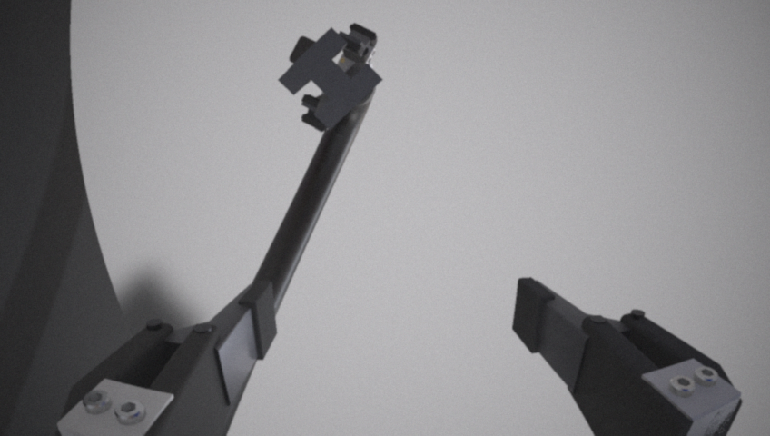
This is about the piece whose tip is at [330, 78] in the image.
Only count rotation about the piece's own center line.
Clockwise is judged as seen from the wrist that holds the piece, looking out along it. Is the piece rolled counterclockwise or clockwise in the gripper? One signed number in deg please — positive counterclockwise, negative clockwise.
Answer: +18

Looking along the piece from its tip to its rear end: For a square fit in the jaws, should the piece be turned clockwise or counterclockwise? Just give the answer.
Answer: counterclockwise

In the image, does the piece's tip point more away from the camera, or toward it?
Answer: toward
